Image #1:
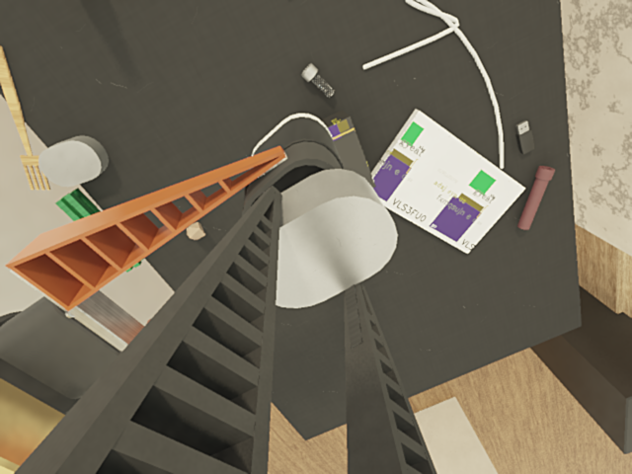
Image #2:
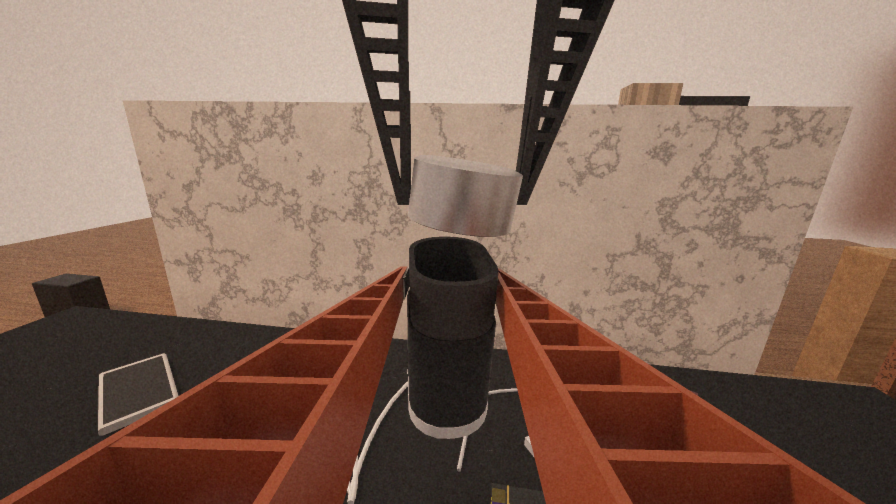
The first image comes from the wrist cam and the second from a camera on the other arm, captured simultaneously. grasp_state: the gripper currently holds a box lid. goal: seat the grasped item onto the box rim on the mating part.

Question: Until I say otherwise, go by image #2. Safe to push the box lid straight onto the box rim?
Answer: No. Tilt the box lid's tail end 7° left and 3° toward the camera, pivoting on its leading end. Turn it 11° counterclockwise, as seen from its tail end. Shift the box lid 3 mm left and 6 mm toward the camera. Then push it straight on.
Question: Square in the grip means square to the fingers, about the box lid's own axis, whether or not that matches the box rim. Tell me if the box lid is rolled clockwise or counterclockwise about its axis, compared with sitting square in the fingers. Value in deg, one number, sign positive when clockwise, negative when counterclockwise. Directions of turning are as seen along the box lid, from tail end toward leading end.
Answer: 10
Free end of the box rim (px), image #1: [295, 208]
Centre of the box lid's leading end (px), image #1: [312, 225]
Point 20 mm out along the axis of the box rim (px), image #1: [296, 231]
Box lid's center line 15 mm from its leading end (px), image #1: [319, 246]
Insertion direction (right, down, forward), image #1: [-0.08, -0.53, 0.85]
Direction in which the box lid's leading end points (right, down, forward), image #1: [-0.18, -0.58, 0.79]
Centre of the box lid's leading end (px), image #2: [459, 215]
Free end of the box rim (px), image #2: [450, 256]
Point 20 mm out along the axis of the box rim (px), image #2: [452, 212]
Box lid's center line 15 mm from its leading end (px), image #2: [465, 180]
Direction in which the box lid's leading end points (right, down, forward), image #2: [-0.15, 0.93, 0.33]
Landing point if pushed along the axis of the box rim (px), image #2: [457, 251]
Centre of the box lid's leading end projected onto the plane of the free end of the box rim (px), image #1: [310, 207]
